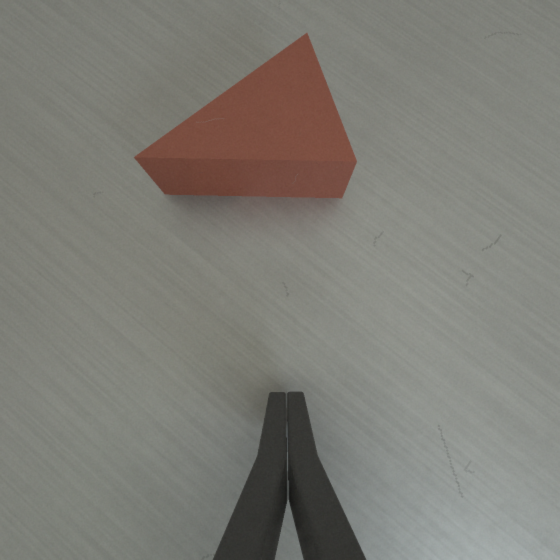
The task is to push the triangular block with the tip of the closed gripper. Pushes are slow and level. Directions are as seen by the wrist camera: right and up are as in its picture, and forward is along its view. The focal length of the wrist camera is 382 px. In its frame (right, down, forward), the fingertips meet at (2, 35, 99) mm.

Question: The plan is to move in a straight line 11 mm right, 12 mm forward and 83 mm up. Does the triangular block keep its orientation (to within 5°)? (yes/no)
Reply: no

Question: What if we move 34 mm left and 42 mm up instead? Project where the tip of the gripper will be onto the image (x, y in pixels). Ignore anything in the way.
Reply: (155, 255)
